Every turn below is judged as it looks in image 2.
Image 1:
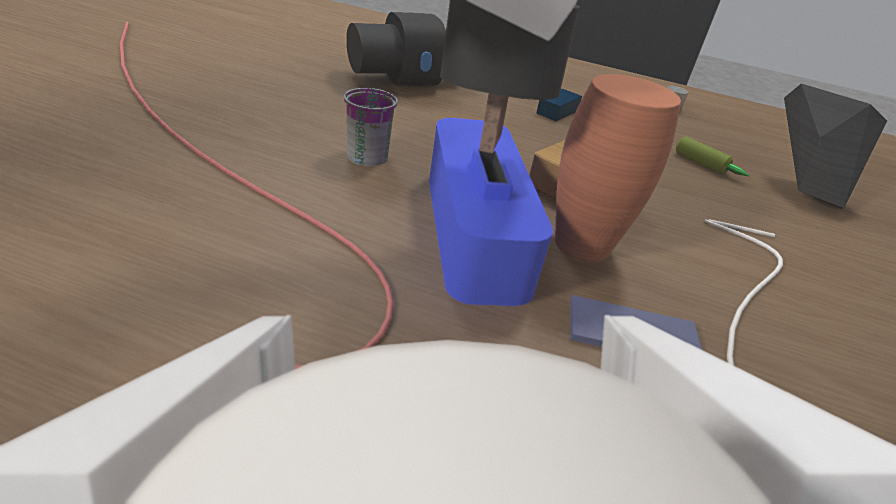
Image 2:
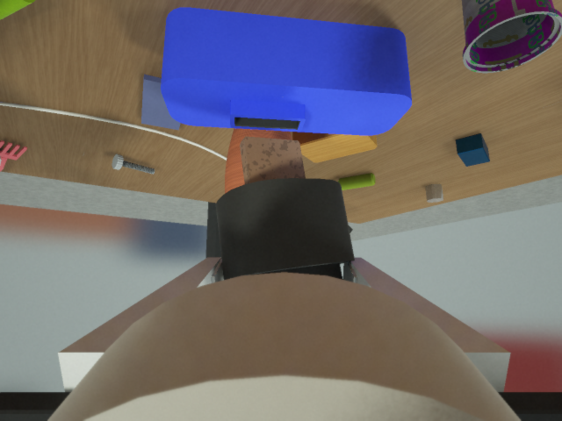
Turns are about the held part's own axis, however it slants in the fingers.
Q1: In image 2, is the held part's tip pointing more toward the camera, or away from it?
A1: away
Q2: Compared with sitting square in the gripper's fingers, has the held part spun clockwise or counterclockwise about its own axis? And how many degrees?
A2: clockwise, 27°
